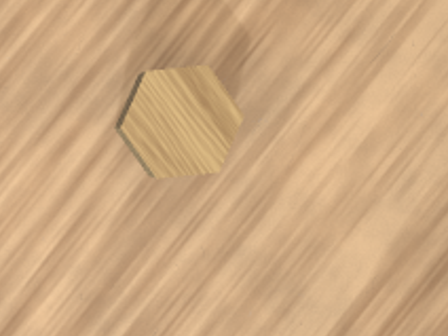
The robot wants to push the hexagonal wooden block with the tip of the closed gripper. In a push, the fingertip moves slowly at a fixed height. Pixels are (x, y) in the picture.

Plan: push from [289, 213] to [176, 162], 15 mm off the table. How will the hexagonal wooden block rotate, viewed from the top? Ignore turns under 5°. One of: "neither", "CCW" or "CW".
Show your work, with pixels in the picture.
In the picture, it goes mostly left.
The center of mass is at [177, 122].
The push's line passes below the center of mass.
Pushing left, below the center of mass, turns it clockwise.
Answer: CW
